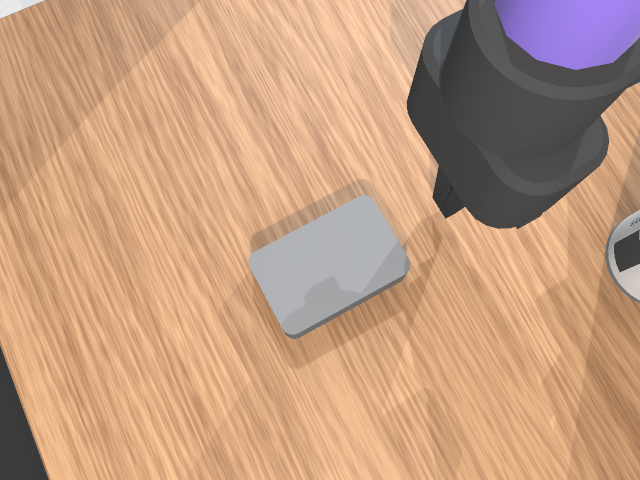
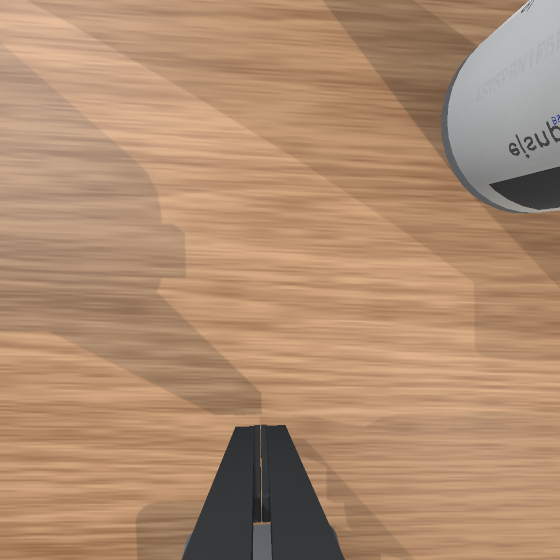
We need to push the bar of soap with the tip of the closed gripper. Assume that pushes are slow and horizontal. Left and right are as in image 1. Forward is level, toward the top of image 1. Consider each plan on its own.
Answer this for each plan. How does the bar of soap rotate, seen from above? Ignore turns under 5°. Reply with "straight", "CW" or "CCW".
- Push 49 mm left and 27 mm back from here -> straight
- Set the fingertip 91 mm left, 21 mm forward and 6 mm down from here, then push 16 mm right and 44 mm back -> CW
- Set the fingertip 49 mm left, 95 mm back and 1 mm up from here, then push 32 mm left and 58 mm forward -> straight
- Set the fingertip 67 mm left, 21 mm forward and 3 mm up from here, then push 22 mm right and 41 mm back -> CW
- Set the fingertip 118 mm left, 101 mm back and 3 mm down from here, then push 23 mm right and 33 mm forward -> straight
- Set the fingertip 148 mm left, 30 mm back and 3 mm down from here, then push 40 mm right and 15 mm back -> CCW
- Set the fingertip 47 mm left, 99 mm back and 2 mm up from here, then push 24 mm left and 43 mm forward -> straight
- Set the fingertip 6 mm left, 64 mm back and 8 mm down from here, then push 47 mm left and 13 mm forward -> CCW
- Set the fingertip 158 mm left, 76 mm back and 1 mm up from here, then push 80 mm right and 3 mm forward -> CCW
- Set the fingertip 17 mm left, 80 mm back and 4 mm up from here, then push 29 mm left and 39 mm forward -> CCW
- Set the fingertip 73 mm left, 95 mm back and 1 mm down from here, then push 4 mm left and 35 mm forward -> straight
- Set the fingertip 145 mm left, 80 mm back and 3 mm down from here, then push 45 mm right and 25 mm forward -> straight
